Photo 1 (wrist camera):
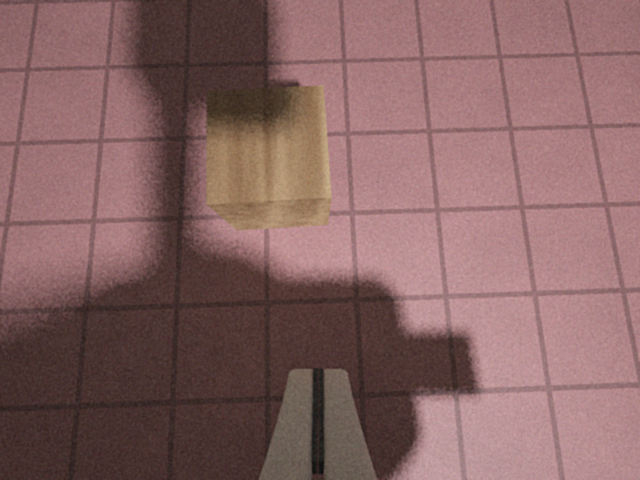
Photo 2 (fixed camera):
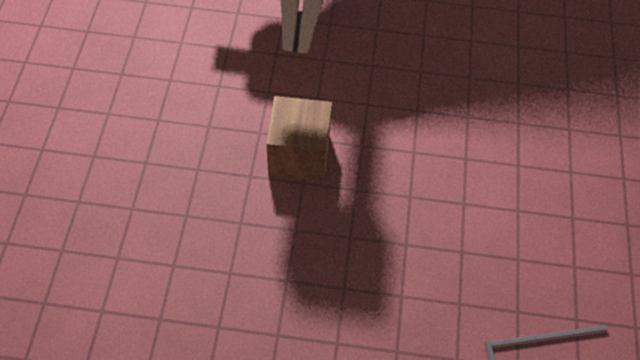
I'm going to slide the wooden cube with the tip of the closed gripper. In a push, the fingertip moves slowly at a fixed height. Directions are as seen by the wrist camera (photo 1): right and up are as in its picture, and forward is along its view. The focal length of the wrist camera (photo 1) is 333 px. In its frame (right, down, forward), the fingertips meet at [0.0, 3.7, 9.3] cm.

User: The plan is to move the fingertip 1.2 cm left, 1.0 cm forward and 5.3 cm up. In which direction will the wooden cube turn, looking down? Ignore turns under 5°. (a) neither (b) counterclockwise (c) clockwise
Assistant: a
